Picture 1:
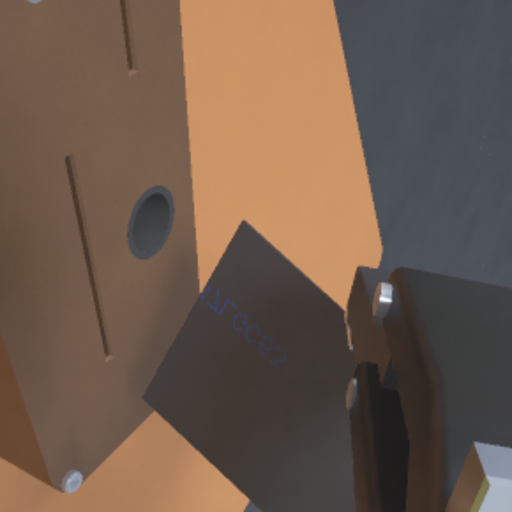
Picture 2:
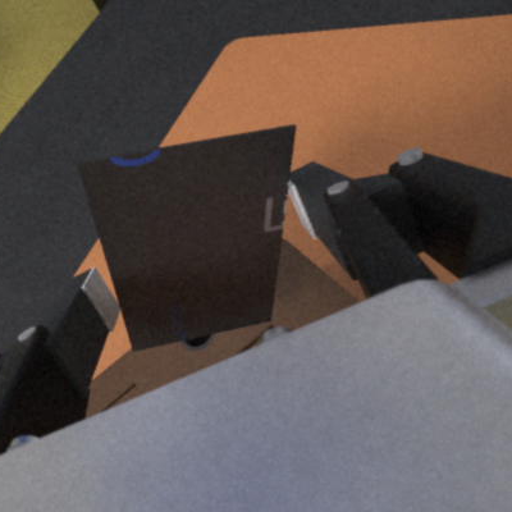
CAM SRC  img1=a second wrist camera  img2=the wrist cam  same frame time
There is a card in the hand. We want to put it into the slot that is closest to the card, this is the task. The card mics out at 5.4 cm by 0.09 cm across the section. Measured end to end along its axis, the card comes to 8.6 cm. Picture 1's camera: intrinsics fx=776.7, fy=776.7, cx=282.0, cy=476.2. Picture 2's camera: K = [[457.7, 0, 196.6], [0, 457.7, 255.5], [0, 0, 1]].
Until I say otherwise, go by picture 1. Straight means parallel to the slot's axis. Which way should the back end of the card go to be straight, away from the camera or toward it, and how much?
Toward the camera, 11 degrees.

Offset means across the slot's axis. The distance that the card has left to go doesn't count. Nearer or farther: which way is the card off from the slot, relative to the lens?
Farther

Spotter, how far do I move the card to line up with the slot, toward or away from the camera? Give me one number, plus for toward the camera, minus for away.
+2.5 mm

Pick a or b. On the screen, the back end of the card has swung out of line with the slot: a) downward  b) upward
a

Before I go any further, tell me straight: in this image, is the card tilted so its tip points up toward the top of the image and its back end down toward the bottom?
Yes

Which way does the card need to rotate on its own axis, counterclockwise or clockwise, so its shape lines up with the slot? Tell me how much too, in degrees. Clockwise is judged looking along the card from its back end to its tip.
Counterclockwise, 19 degrees

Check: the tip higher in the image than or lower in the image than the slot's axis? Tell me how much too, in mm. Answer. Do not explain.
Lower, 0.7 mm

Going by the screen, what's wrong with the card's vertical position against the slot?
It's low
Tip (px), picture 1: [187, 317]
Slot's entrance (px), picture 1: [92, 270]
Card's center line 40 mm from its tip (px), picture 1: [320, 440]
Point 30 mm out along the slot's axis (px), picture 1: [199, 319]
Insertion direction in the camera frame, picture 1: [-0.85, -0.43, 0.31]
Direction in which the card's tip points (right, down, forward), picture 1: [-0.73, -0.68, 0.07]
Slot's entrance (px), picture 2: [223, 366]
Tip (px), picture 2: [203, 335]
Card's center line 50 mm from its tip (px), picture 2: [196, 245]
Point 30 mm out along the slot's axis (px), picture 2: [195, 337]
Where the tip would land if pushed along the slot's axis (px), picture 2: [226, 361]
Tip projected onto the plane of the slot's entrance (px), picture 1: [96, 275]

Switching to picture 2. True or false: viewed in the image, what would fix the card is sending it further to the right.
False

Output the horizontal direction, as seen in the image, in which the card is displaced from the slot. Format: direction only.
right
